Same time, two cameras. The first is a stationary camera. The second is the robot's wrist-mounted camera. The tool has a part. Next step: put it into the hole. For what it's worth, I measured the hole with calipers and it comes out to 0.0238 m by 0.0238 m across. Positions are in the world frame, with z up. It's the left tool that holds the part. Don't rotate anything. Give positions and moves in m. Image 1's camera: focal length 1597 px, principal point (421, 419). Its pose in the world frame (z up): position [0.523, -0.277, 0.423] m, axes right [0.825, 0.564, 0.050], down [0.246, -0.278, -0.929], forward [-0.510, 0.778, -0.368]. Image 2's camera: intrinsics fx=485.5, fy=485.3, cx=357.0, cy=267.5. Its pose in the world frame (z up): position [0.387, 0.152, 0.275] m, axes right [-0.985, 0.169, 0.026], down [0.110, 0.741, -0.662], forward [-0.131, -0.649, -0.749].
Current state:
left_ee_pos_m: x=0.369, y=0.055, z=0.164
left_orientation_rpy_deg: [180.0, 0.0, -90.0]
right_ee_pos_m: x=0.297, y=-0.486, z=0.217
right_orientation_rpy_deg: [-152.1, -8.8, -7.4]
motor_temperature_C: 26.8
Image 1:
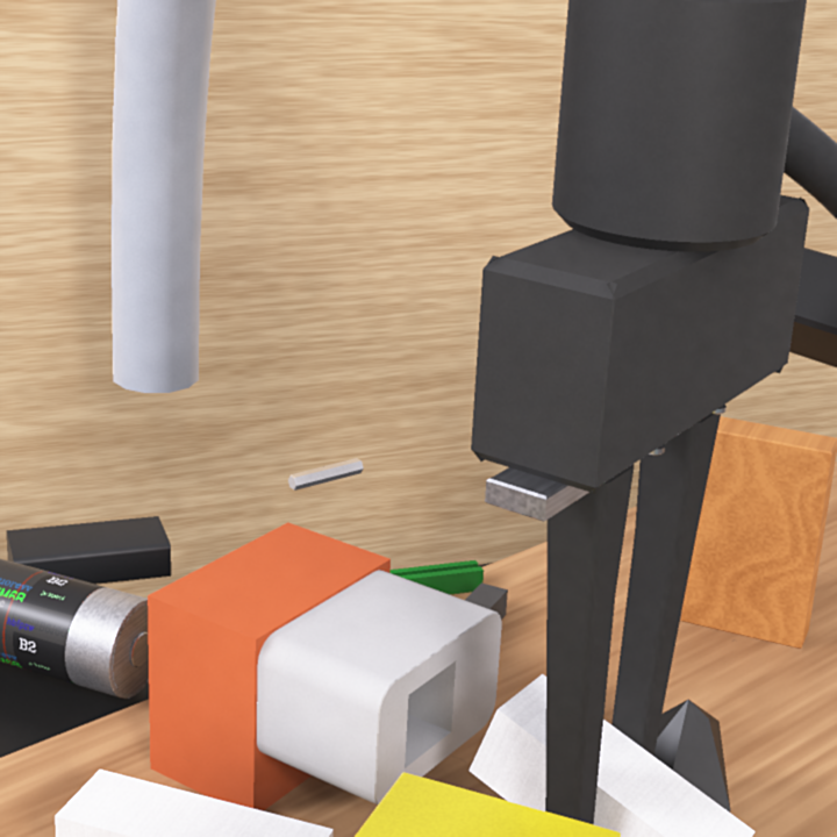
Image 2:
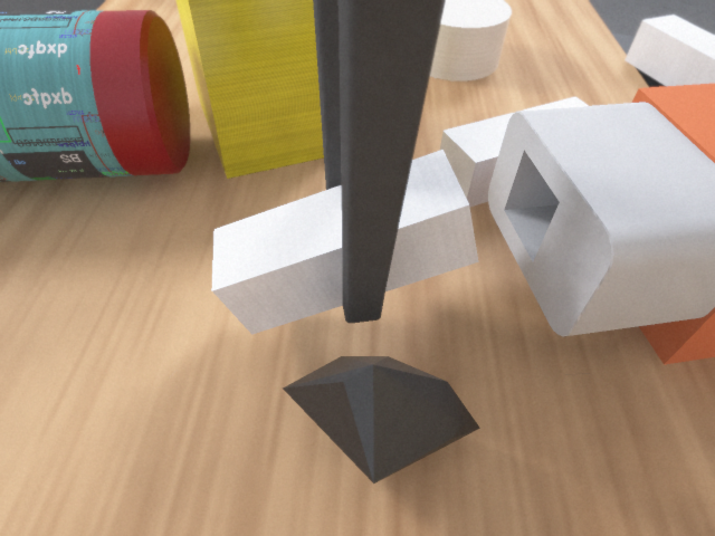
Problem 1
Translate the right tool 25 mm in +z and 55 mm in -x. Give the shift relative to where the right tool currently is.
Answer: x=-0.055, y=0.000, z=0.025
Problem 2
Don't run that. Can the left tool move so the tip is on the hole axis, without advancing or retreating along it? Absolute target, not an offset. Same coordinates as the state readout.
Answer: x=0.369, y=0.052, z=0.159
